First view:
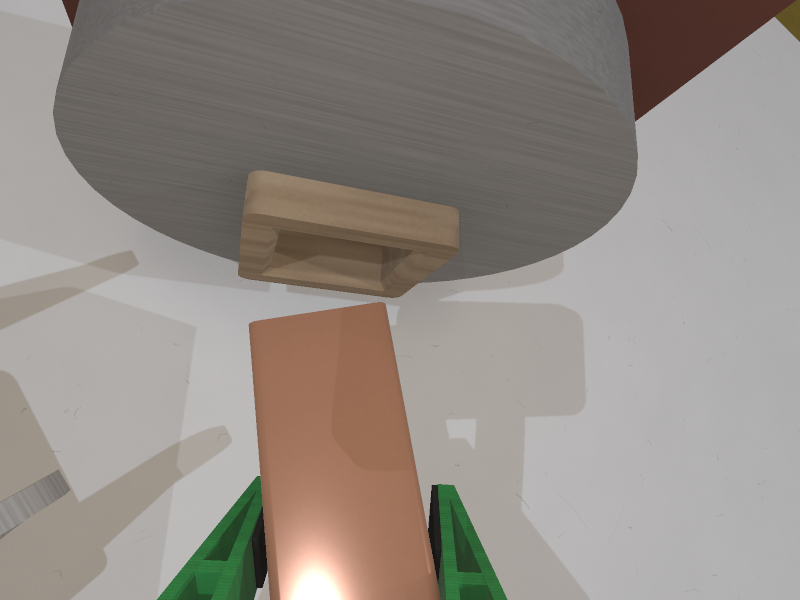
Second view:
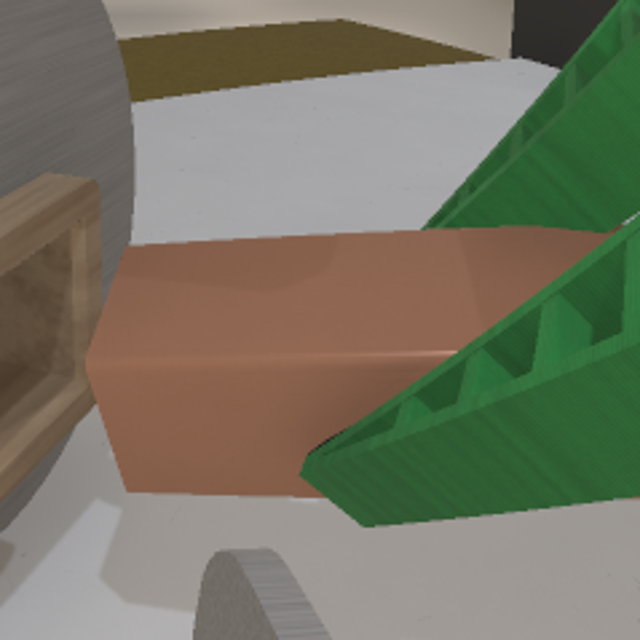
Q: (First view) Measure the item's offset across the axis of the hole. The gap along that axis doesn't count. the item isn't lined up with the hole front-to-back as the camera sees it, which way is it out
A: forward, toward the camera
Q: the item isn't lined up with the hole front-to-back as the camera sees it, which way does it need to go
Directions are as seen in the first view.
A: back, away from the camera
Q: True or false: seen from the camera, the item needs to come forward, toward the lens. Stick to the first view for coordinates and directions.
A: False
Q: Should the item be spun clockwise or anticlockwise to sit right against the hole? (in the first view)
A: clockwise
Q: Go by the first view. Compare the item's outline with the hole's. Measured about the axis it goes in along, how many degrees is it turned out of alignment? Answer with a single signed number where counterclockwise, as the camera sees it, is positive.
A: +15 degrees
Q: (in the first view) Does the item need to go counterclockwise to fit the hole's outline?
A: No
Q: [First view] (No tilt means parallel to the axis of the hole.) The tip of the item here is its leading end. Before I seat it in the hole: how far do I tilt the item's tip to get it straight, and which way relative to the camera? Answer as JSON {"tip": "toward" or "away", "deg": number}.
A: {"tip": "toward", "deg": 8}
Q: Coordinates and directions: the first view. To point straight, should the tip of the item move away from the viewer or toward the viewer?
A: toward
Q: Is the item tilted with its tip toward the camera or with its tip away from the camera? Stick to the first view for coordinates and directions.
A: It's tilted 8° with its tip away from the camera.
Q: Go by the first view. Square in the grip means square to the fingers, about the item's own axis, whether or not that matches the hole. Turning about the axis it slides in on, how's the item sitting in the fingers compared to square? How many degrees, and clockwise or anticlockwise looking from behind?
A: 2 degrees clockwise
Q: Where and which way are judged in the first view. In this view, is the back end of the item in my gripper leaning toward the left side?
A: No
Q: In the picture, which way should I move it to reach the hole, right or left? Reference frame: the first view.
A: right
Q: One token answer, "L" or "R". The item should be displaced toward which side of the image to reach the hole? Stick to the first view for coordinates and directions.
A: R
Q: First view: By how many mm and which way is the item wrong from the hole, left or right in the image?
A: 2.0 mm left
